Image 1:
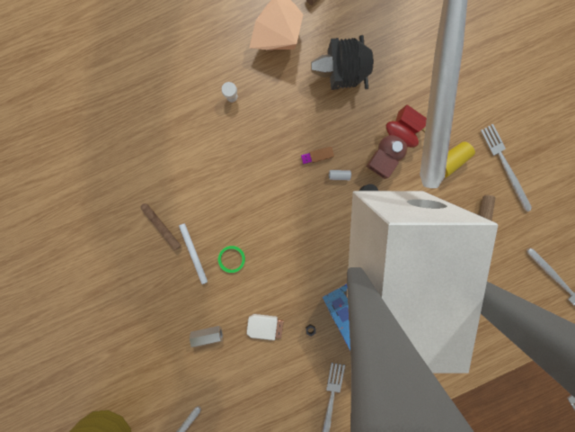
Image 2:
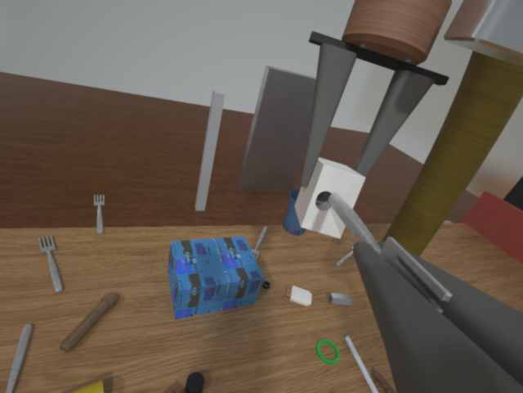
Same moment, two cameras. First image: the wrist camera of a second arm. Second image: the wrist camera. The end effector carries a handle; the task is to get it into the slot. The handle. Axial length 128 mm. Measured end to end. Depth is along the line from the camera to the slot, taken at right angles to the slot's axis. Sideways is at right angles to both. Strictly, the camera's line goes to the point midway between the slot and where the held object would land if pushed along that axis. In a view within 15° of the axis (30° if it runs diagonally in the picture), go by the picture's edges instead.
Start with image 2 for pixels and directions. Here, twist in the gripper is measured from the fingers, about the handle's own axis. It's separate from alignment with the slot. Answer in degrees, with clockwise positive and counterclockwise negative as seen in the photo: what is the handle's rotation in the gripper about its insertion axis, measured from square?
+19°
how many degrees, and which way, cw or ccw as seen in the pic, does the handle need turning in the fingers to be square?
19° ccw
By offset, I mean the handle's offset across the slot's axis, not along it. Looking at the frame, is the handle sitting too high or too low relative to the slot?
Too high
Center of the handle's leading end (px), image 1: (430, 186)
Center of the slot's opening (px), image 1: (426, 203)
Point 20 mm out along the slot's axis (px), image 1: (433, 151)
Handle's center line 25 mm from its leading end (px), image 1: (440, 113)
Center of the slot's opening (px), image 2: (324, 201)
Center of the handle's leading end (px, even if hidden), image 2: (332, 197)
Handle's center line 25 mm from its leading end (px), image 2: (341, 207)
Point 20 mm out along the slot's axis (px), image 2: (330, 209)
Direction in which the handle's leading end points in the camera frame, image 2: [0.03, -0.27, 0.96]
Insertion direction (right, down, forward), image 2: [0.03, -0.28, 0.96]
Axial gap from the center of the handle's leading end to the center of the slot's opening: 7.8 mm
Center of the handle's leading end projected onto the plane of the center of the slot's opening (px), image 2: (330, 194)
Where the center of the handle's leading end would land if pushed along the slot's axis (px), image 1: (427, 207)
